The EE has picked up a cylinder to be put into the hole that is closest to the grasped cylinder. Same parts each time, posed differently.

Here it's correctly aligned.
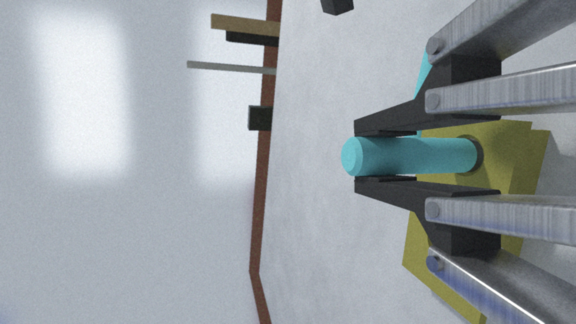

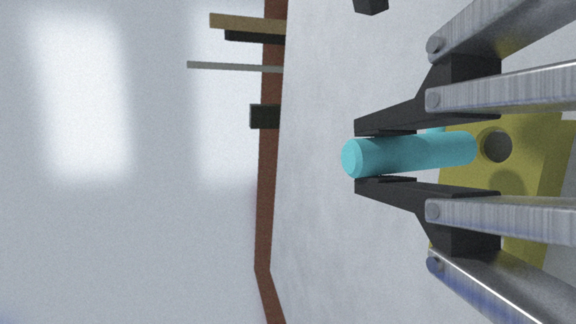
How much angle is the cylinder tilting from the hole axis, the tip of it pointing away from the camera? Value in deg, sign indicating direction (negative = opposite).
0
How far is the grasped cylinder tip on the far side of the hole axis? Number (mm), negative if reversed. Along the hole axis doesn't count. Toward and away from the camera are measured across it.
0.0
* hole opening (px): (492, 146)

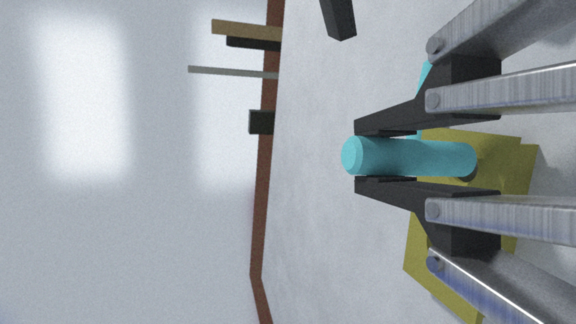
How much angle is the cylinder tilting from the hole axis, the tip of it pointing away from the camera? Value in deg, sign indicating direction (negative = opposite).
0
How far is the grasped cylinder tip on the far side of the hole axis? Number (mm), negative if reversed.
-8.2
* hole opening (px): (460, 166)

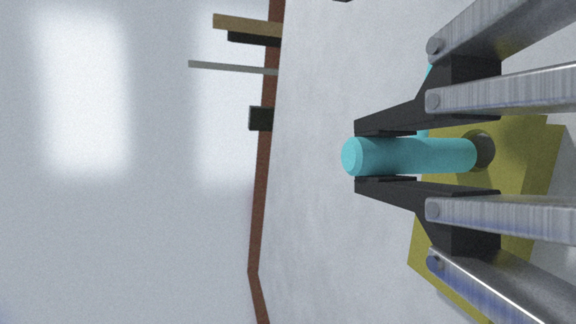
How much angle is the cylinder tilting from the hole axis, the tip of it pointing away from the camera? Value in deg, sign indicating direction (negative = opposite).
0
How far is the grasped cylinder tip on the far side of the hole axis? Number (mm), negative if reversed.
4.4
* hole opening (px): (475, 150)

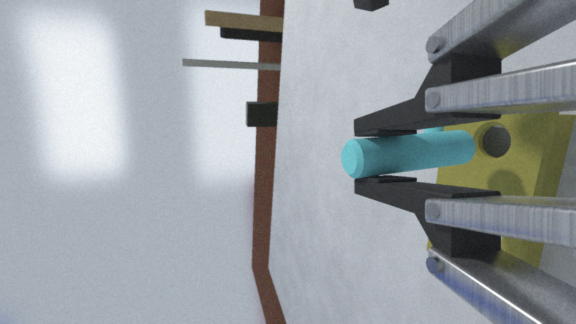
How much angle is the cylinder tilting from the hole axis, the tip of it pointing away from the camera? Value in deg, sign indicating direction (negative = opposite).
1
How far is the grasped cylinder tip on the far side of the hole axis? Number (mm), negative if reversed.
0.1
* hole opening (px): (491, 141)

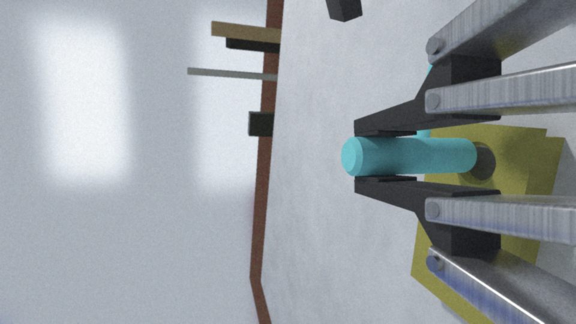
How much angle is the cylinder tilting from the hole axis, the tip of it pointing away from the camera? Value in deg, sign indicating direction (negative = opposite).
0
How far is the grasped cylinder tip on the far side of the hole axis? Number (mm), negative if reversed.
4.1
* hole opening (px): (475, 163)

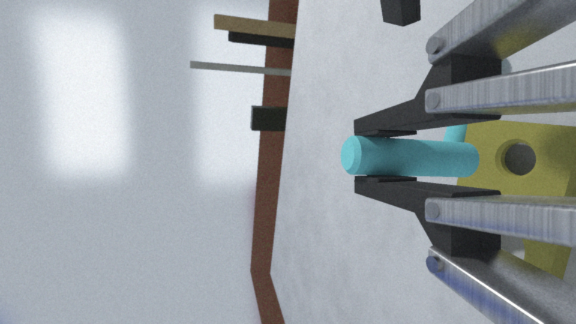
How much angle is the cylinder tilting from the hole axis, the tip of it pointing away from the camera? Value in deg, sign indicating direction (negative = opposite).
-2
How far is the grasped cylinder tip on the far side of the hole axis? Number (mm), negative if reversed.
1.9
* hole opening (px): (514, 159)

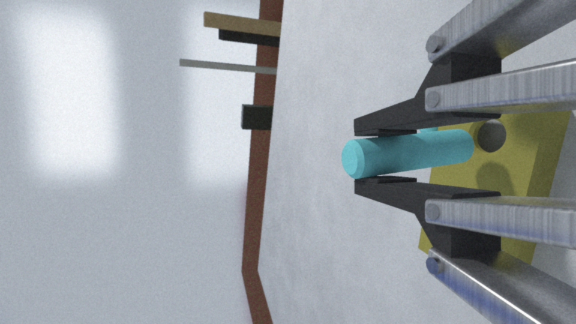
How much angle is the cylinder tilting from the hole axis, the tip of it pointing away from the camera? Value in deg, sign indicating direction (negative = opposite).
1
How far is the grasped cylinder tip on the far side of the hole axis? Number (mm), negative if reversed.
1.6
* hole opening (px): (486, 136)
